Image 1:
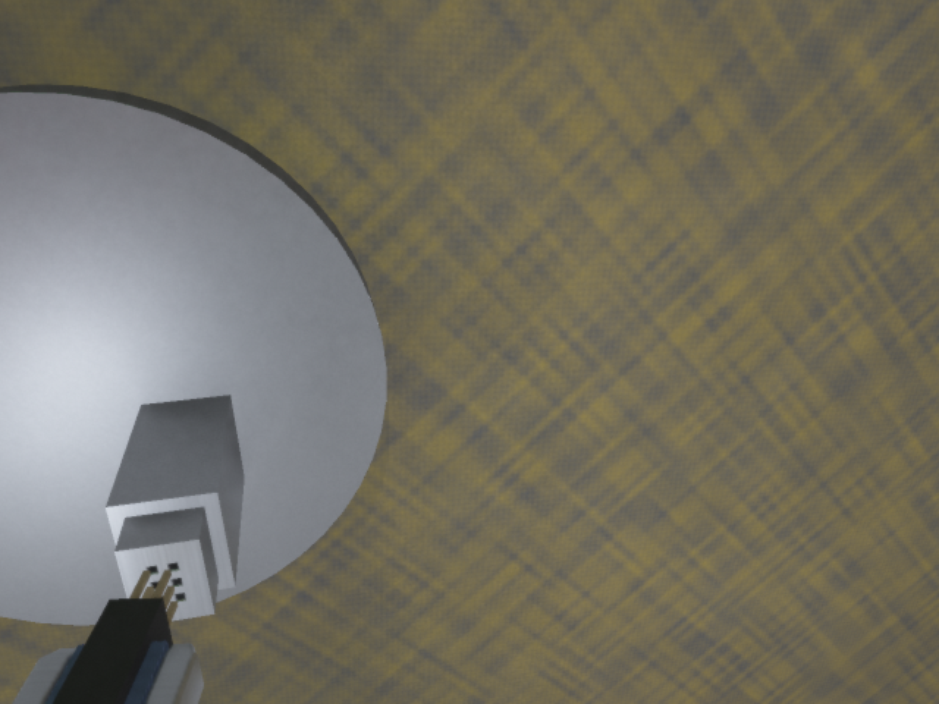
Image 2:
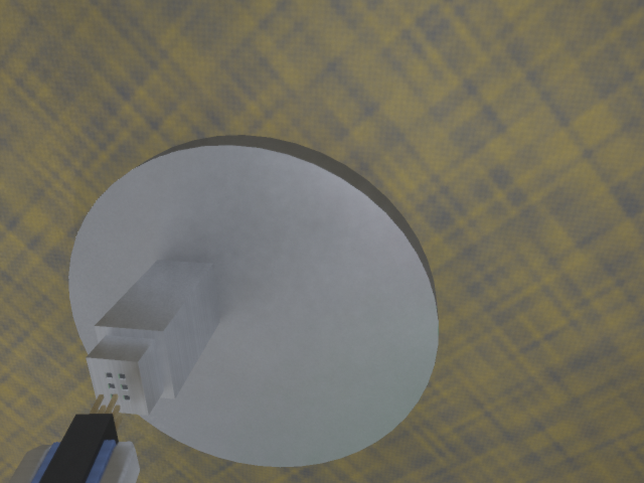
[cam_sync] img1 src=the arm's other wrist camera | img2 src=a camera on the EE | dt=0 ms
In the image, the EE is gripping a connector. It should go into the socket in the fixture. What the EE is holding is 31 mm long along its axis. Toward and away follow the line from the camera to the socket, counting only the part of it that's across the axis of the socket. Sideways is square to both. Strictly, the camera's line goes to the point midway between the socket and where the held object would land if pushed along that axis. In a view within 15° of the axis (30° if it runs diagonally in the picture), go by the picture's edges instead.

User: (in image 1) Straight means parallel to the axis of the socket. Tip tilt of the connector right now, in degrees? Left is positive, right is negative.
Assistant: -10°
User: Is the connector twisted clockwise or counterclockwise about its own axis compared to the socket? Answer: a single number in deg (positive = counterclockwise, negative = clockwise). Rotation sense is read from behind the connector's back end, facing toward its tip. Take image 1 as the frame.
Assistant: -1
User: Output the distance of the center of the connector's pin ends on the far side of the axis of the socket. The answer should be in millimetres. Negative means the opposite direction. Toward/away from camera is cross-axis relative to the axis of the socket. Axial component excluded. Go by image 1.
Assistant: -2
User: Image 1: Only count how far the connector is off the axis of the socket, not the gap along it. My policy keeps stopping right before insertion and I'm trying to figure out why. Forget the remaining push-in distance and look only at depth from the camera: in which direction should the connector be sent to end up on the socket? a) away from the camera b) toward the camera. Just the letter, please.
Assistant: a
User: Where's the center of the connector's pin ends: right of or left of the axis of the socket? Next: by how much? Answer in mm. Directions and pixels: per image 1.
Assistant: 1 mm left
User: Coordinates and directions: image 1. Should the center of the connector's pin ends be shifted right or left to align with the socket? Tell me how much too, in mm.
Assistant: 1 mm right
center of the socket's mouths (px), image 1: [166, 584]
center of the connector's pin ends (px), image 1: [161, 588]
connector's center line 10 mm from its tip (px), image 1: [131, 650]
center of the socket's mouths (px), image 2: [117, 387]
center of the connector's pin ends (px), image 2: [111, 406]
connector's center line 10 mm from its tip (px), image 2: [91, 449]
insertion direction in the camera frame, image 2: [0.14, -0.42, 0.90]
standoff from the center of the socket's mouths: 3 mm
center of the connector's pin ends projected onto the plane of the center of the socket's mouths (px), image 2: [119, 395]
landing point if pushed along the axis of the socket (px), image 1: [164, 572]
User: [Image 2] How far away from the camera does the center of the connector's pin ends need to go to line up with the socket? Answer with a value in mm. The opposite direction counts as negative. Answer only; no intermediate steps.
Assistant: -2
